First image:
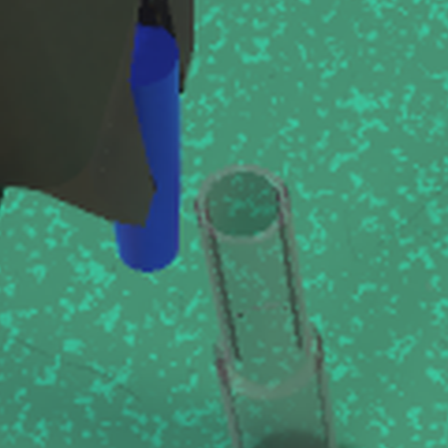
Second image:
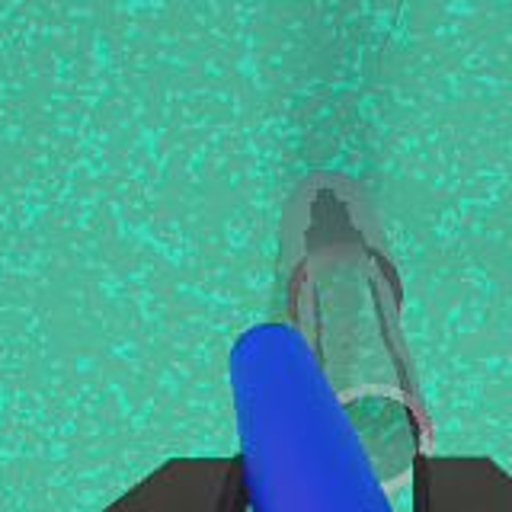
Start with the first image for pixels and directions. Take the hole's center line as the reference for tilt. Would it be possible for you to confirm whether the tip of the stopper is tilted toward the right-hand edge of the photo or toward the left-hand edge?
It is tilted toward the left-hand edge.

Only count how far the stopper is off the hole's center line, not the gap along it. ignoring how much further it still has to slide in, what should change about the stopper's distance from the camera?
make it farther

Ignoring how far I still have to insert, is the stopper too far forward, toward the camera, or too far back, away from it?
It's too far forward.

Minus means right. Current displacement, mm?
15 mm

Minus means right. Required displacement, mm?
-15 mm

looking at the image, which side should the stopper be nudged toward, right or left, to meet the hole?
right

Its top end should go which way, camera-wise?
Toward the camera.

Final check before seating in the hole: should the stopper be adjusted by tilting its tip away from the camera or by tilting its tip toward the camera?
It should be adjusted by tilting its tip 6° away from the camera.
